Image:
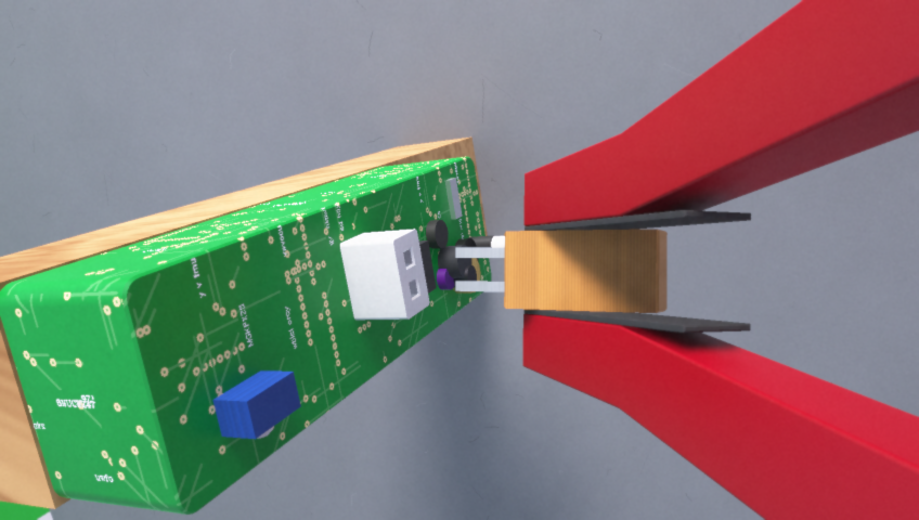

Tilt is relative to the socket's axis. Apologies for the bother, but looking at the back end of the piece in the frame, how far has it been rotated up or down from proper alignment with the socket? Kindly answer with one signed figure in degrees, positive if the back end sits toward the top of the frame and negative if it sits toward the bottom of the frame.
-3°
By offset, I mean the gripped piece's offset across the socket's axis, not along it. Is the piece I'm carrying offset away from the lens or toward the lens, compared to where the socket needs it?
It's offset toward the lens.
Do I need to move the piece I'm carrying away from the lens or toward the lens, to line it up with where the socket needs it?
I need to move it away from the lens.
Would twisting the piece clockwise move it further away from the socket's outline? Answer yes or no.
Yes
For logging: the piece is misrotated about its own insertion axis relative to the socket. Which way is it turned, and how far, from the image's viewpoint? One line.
clockwise 16 degrees
